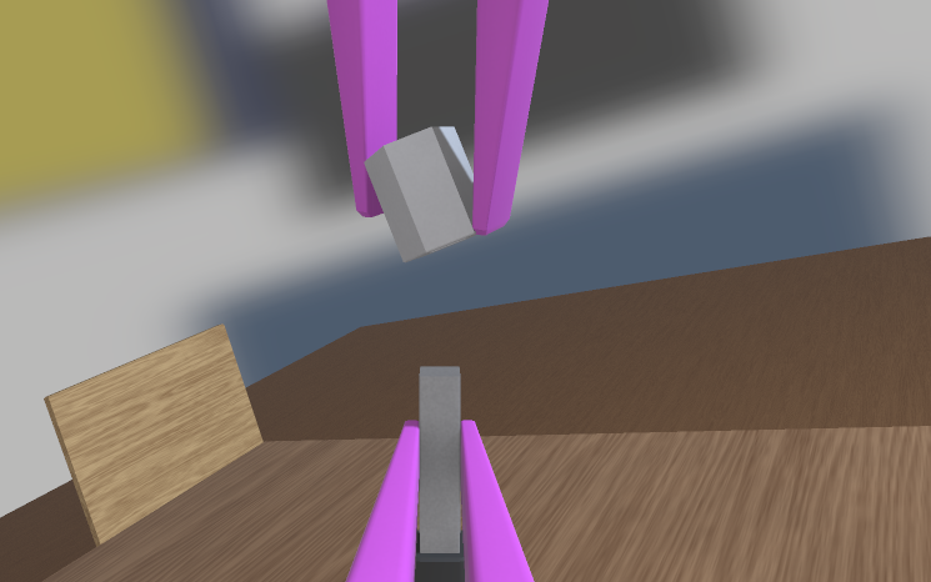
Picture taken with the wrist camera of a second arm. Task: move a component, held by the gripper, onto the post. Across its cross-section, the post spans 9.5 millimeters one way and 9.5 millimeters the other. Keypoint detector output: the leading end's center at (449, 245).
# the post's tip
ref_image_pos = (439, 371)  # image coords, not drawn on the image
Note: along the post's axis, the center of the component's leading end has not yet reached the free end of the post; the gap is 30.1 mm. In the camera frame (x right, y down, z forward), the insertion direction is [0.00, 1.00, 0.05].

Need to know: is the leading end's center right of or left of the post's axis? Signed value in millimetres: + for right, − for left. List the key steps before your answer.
Leading end at (449, 245), post at (439, 371)
Gap along the axis ≈ 30.1 mm
Pushed straight on, it lands at (449, 372)
Its miss has a component of 9.4 px right
Scale that way ≈ 4.24 px/mm
Offset = 9.4 / 4.24 = 2.2 mm
Answer: 2.2

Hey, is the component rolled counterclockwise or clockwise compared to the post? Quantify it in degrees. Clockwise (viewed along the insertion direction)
Counterclockwise, 2°

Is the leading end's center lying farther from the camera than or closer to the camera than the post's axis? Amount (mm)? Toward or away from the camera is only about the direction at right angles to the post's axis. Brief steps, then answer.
Leading end at (449, 245), post at (439, 371)
Gap along the axis ≈ 30.1 mm
Pushed straight on, it lands at (449, 372)
Its miss has a component of 1.3 px closer to the camera
Scale that way ≈ 1.09 px/mm
Offset = 1.3 / 1.09 = 1.2 mm
Answer: Closer, 1.2 mm

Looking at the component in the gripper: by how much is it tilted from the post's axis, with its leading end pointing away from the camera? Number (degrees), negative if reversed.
-6

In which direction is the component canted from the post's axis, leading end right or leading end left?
Right
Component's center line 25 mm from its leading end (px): (409, 146)
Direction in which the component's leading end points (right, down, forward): [0.37, 0.93, -0.05]
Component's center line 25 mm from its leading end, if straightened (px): (449, 136)
